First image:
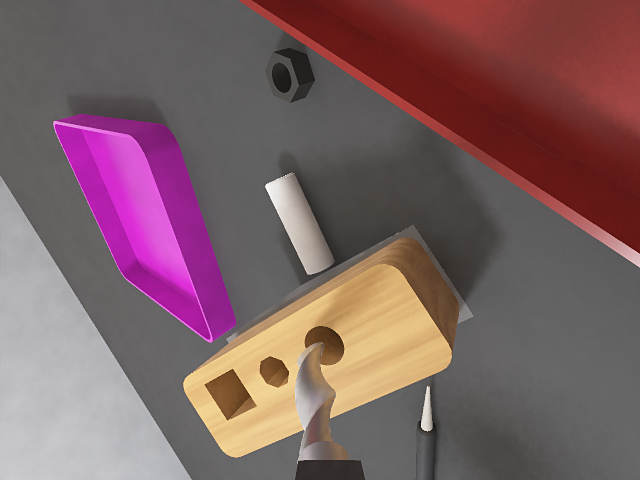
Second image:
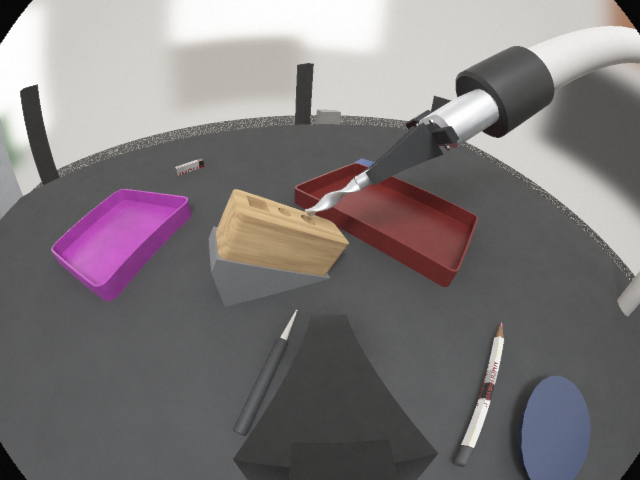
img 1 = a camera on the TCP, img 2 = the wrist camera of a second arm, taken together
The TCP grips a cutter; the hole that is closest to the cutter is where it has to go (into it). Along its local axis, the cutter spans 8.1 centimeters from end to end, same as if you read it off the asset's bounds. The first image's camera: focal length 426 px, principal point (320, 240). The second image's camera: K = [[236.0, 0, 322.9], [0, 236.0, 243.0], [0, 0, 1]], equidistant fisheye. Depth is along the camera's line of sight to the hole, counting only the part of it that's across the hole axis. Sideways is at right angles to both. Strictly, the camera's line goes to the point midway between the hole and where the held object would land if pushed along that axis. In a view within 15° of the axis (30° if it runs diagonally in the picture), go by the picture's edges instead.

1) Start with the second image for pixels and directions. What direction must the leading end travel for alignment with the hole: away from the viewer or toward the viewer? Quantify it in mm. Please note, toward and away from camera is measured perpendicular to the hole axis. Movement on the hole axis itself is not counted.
Away, 0.9 mm
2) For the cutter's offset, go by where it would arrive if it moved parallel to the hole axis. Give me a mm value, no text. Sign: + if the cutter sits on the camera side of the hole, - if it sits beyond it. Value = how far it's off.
0.9
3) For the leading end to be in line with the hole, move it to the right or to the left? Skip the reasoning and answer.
Right
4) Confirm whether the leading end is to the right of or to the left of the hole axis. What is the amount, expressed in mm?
Left, 2.6 mm
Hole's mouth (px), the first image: (324, 345)
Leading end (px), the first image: (310, 354)
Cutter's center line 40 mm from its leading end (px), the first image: (321, 444)
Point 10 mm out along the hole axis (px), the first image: (312, 360)
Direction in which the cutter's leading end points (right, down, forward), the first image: [-0.08, -0.24, 0.97]
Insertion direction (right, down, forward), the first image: [0.36, -0.22, 0.91]
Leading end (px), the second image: (308, 213)
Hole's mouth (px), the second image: (308, 219)
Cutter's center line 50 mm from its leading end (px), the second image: (363, 180)
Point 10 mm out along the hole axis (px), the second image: (314, 209)
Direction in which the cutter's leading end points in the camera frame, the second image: [-0.83, 0.46, 0.30]
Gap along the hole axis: 5.0 mm
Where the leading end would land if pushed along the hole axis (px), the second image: (305, 218)
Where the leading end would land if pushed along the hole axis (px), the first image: (316, 347)
